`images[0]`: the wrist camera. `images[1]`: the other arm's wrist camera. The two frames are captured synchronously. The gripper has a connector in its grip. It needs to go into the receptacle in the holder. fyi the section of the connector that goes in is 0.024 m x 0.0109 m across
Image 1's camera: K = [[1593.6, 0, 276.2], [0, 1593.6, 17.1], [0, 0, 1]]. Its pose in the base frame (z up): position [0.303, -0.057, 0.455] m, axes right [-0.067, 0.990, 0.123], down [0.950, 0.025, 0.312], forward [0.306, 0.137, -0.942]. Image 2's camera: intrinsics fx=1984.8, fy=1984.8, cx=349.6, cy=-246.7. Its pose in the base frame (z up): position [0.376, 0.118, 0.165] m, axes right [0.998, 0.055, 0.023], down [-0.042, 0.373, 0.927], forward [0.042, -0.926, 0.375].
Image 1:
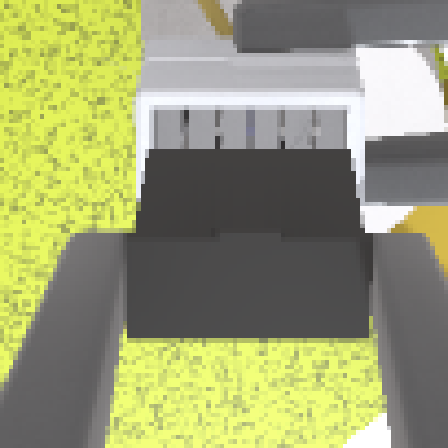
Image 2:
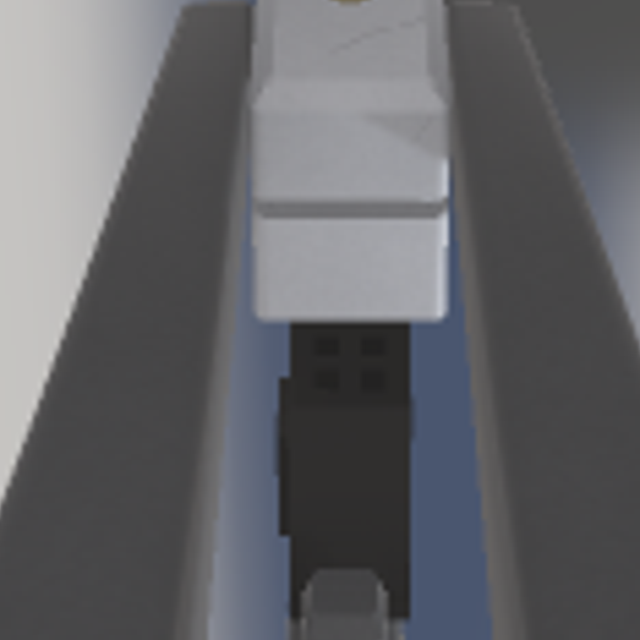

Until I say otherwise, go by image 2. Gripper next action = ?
It's lined up and straight, so push it straight in.
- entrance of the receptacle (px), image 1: [250, 151]
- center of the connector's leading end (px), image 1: [249, 190]
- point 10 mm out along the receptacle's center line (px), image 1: [250, 181]
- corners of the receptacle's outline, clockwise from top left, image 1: [152, 107], [348, 108], [346, 193], [153, 193]
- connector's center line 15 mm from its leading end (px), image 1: [249, 244]
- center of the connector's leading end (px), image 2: [350, 312]
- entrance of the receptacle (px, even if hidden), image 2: [350, 206]
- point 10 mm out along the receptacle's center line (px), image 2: [350, 290]
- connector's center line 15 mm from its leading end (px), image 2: [349, 428]
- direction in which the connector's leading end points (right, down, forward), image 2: [0.00, -0.88, -0.47]
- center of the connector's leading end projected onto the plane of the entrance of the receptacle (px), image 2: [350, 206]
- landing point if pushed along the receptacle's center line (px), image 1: [249, 151]
